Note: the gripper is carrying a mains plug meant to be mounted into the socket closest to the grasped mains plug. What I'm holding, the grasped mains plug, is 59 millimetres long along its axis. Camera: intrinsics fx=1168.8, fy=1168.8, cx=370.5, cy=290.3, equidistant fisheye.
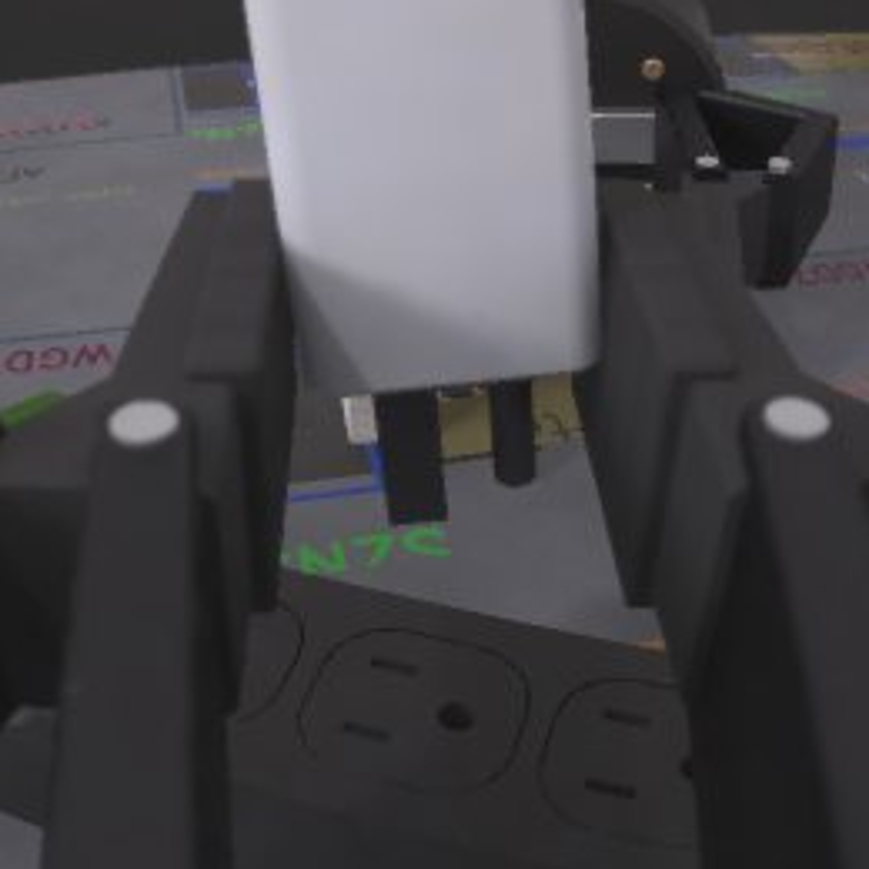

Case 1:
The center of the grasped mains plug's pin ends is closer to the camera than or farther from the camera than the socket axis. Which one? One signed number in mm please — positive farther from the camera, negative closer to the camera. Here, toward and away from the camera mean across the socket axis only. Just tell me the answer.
-4.7
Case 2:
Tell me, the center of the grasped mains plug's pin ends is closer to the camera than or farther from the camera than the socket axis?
Closer
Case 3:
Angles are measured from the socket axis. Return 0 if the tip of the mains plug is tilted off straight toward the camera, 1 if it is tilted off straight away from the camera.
0
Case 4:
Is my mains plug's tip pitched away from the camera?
No.
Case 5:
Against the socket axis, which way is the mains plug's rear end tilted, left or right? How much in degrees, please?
7° left
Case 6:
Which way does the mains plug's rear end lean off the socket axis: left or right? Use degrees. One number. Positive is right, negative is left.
-7
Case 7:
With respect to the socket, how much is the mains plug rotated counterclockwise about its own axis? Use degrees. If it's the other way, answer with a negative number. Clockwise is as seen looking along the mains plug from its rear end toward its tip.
+19
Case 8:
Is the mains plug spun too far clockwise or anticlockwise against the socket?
anticlockwise
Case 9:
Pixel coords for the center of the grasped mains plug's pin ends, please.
(463, 483)
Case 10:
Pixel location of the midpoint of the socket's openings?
(415, 706)
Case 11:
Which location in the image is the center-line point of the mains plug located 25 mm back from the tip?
(443, 278)
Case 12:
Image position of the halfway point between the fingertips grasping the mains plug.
(437, 289)
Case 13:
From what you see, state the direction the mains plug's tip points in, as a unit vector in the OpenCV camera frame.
[0.12, 0.91, 0.40]
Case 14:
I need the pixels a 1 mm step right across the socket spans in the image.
7.2
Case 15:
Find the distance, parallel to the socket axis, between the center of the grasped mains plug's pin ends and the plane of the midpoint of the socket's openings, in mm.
44.2 mm
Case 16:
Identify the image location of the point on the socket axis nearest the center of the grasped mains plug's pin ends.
(423, 456)
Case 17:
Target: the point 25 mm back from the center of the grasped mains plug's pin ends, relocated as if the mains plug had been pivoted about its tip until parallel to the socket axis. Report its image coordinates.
(472, 287)
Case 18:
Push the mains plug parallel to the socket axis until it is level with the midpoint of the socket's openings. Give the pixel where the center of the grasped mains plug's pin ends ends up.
(448, 733)
